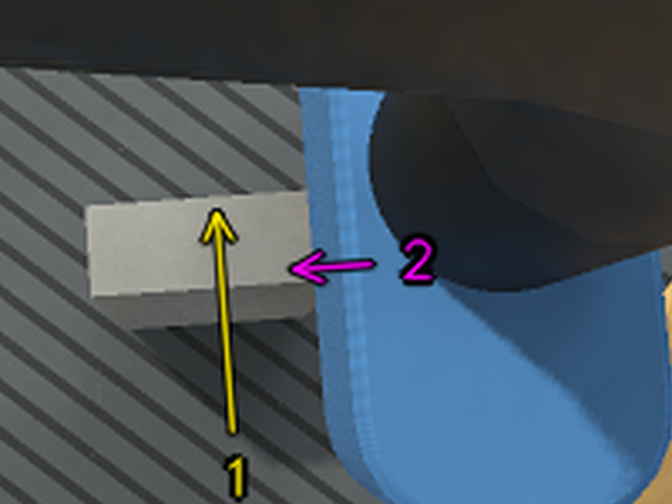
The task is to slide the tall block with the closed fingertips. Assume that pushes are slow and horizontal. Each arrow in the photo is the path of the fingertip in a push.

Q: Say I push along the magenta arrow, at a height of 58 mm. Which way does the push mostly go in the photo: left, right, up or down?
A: left

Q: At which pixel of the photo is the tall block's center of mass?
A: [215, 272]

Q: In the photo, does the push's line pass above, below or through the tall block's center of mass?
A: Through it

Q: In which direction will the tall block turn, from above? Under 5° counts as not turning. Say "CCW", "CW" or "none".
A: none
